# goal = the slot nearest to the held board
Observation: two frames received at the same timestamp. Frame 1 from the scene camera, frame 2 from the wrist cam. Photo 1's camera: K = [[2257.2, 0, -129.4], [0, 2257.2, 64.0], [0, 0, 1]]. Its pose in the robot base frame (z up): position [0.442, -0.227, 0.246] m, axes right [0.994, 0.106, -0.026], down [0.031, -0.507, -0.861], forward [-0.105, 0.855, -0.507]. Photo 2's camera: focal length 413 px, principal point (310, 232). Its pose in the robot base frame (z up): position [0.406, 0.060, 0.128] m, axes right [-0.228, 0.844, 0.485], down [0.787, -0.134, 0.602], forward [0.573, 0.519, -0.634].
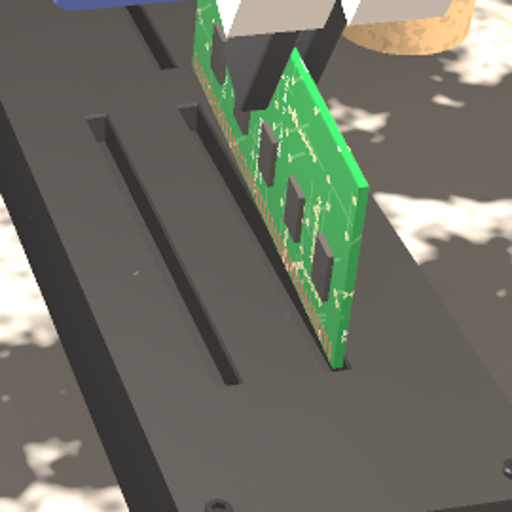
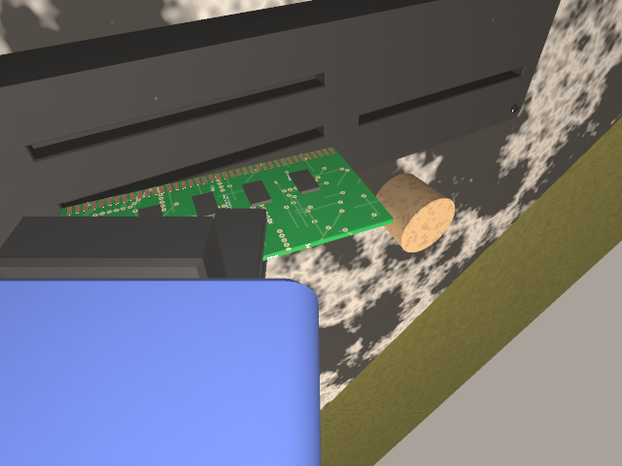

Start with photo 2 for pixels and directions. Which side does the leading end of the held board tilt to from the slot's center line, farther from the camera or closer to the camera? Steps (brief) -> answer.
If it were straight, the held board would be seen about 36° from end-on
It's seen about 34° from end-on
Its tail end leans 36 - 34 = 2° closer to the camera, so its leading end points farther from the camera
So: Farther
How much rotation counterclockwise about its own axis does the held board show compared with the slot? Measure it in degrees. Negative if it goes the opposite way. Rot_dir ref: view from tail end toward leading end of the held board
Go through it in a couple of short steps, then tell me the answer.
Across its leading end, its midline runs from (70, 208) to (327, 149)
Matched to the slot, that would run from (70, 209) to (327, 149)
So it's rolled about 0°
So: 0
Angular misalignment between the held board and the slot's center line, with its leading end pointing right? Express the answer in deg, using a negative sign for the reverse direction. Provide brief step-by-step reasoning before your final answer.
Leading end at (209, 176)
10 mm back along its center line: (216, 195)
If it were straight, that would be at (221, 195)
The difference has a component of 4.2 px left
At about 3.63 px/mm, that's 4.2 / 3.63 = 1.2 mm
Its tail end leans asin(1.2 / 10) = 7° that way, so its leading end points right
So: 7
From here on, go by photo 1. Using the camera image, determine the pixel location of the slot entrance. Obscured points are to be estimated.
(255, 225)
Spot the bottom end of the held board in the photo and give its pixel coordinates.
(261, 205)
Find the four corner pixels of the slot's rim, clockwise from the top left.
(177, 106), (197, 103), (349, 367), (326, 370)
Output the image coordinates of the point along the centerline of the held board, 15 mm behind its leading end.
(268, 138)
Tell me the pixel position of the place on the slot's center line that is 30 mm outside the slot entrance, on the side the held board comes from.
(266, 77)
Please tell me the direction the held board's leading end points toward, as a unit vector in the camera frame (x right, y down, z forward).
[0.02, 0.79, 0.61]
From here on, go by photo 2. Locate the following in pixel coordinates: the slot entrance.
(208, 166)
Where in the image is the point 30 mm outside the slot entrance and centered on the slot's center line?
(246, 224)
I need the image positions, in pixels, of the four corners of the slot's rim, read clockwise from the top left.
(60, 204), (324, 125), (324, 136), (66, 215)
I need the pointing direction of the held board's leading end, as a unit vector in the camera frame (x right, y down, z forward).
[-0.37, -0.63, 0.69]
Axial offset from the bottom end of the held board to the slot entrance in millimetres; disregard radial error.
5.2 mm
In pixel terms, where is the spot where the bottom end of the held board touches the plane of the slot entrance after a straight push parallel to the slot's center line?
(203, 167)
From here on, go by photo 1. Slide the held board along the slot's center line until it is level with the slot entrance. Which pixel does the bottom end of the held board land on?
(259, 230)
